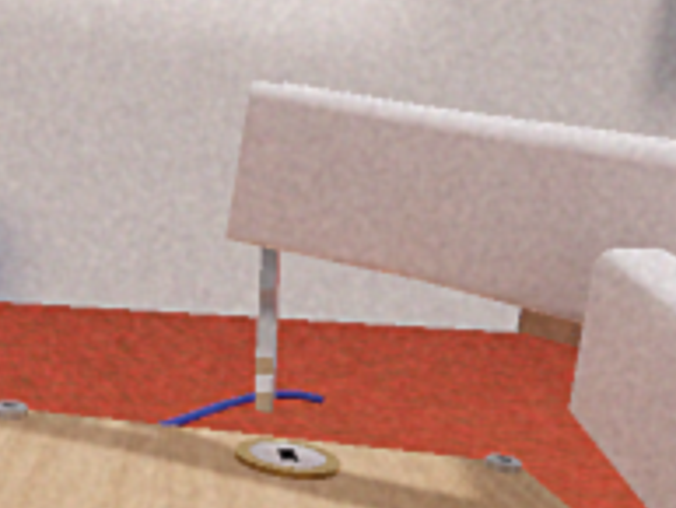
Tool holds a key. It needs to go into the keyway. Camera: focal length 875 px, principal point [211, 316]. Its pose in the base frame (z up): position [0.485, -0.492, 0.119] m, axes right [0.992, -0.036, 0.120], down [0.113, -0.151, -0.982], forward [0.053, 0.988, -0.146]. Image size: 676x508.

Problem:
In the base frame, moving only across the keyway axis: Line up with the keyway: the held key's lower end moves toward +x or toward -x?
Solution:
+x

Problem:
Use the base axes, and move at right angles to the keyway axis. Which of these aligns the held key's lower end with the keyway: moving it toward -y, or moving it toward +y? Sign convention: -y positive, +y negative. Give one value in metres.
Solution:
0.000

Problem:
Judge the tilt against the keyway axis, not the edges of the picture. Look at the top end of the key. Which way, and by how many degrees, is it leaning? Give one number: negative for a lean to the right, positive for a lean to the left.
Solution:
+5°

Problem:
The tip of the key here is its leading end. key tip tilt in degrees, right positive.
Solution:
5

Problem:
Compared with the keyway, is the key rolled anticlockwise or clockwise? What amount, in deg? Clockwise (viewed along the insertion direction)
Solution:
Unclear from this view: somewhere between 48 degrees clockwise and 7 degrees clockwise. A closer look or another angle would help.

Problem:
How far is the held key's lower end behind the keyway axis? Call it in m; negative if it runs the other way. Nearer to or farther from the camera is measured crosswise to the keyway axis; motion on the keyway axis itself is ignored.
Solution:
-0.001

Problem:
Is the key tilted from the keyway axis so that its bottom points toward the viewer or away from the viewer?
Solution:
toward

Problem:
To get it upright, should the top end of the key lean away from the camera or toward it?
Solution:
toward

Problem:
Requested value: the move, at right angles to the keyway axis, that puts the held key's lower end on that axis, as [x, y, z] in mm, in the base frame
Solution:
[4.9, -0.2, 0.0]

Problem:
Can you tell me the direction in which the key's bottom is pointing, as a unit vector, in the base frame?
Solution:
[0.06, -0.24, -0.97]

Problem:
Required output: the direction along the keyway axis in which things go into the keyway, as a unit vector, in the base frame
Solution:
[0.00, 0.00, -1.00]

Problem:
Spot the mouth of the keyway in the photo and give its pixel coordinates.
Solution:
[287, 454]

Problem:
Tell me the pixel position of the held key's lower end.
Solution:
[263, 410]

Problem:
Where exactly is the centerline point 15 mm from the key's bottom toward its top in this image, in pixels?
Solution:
[267, 320]

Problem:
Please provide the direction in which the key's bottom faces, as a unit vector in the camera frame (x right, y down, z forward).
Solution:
[-0.05, 0.99, -0.10]

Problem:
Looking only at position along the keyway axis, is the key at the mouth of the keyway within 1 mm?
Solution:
no

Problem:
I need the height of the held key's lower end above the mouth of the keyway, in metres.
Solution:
0.007

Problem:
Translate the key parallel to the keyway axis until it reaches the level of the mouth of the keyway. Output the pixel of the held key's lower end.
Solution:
[258, 451]
